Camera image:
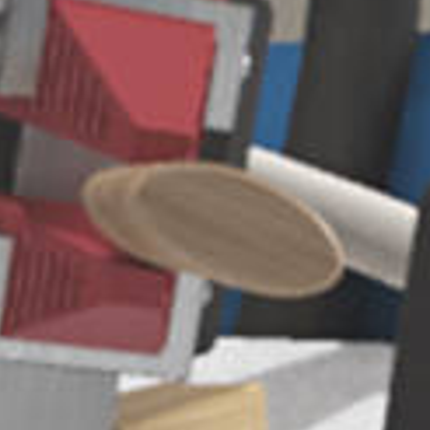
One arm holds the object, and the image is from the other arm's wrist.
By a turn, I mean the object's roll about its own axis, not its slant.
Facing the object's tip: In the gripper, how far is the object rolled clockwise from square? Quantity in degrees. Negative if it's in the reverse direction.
14
